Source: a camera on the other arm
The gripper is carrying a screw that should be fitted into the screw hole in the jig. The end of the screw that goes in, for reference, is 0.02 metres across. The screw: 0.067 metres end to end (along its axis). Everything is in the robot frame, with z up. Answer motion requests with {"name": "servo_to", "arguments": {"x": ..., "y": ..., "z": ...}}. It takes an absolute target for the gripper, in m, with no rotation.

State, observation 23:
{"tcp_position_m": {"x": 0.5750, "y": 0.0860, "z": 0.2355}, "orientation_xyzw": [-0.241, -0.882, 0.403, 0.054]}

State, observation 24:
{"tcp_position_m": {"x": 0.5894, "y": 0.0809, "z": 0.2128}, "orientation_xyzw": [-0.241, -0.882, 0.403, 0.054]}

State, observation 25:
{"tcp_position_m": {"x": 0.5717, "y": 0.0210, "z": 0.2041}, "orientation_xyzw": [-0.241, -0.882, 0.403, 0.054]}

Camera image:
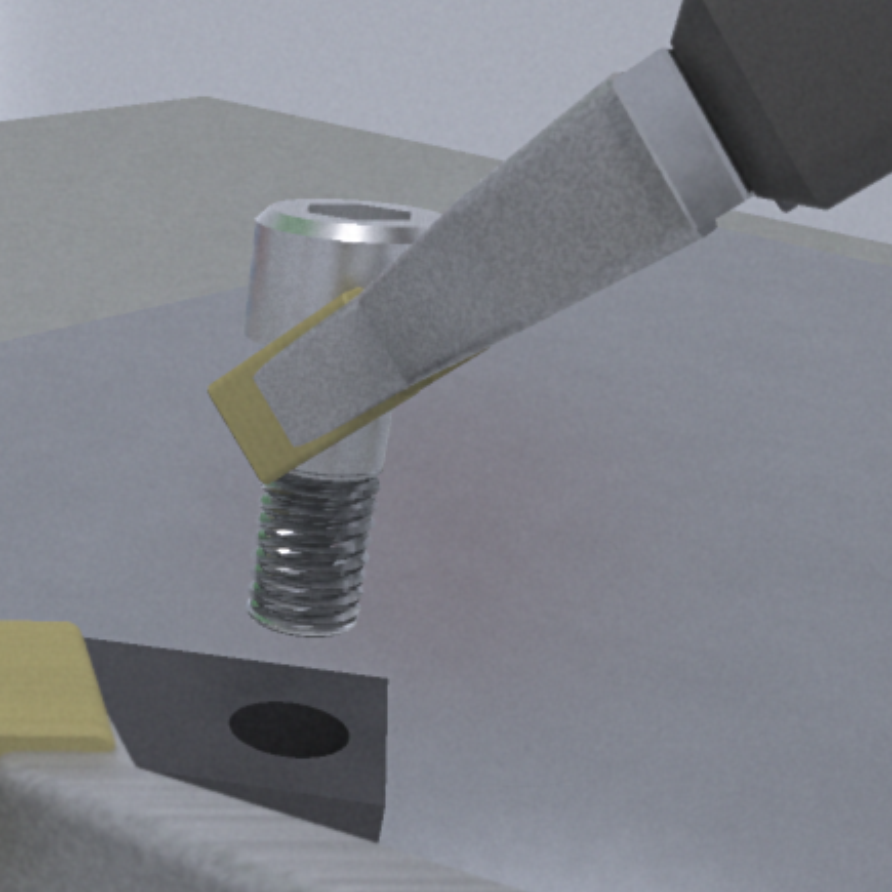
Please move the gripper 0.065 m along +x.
{"name": "servo_to", "arguments": {"x": 0.6367, "y": 0.0210, "z": 0.2041}}
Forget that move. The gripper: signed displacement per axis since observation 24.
{"x": -0.0177, "y": -0.0599, "z": -0.0087}
